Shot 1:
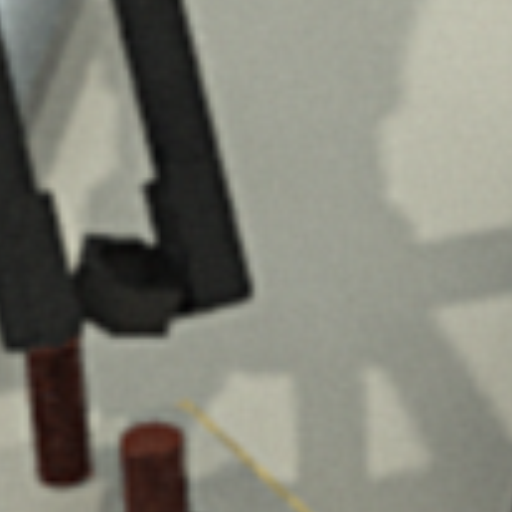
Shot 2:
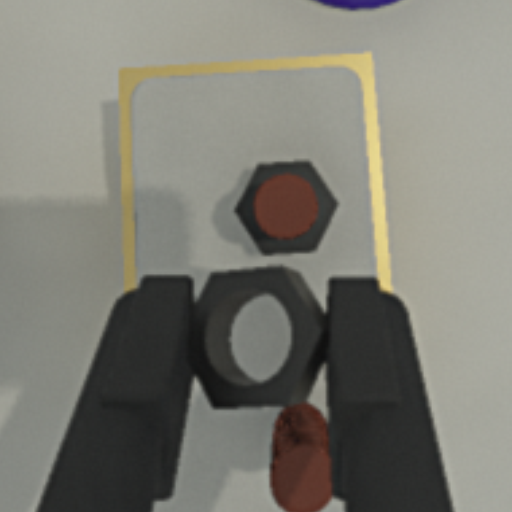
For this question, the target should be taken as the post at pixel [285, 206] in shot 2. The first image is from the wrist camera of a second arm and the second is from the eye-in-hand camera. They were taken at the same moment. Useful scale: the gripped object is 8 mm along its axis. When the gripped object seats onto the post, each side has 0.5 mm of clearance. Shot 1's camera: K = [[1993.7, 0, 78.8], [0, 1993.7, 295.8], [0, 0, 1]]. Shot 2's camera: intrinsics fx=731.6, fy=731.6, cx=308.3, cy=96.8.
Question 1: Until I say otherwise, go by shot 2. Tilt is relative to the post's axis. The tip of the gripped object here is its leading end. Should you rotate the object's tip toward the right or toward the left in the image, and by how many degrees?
Toward the left, 17°
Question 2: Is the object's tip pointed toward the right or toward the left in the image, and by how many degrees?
Toward the right, 17°
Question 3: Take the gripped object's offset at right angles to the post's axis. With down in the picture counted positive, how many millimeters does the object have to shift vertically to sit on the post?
-17.2 mm
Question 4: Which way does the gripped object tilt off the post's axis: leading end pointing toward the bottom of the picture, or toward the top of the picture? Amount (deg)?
10° down
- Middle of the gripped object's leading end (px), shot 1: (117, 310)
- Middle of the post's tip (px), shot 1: (151, 435)
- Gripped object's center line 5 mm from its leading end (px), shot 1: (126, 282)
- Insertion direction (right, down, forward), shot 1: [0.08, 0.91, 0.41]
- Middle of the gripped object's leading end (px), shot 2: (270, 337)
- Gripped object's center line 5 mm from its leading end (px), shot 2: (257, 336)
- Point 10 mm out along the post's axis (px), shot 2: (285, 205)
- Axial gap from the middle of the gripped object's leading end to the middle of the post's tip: 12.6 mm
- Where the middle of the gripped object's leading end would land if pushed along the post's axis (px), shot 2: (272, 323)
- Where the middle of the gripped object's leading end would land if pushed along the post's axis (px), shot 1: (123, 385)
